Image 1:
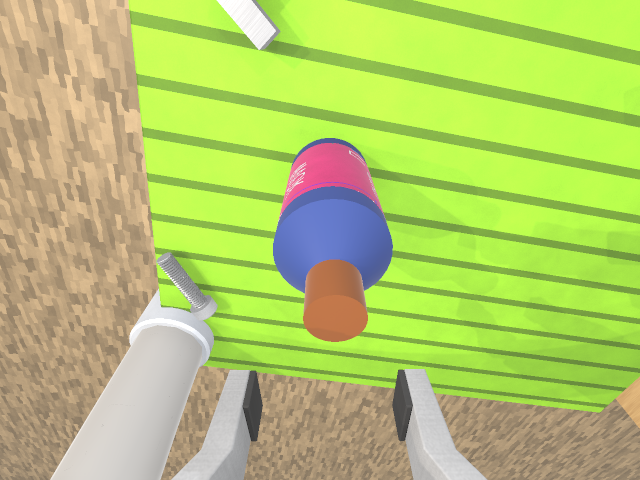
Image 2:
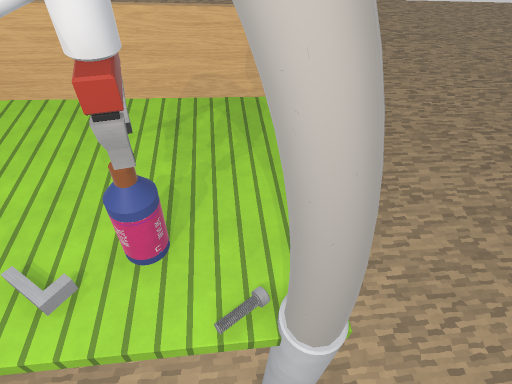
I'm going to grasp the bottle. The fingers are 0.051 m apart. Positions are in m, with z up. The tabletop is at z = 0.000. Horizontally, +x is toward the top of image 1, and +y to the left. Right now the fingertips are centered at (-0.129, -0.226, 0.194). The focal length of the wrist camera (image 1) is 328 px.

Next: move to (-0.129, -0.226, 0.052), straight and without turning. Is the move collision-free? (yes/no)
no
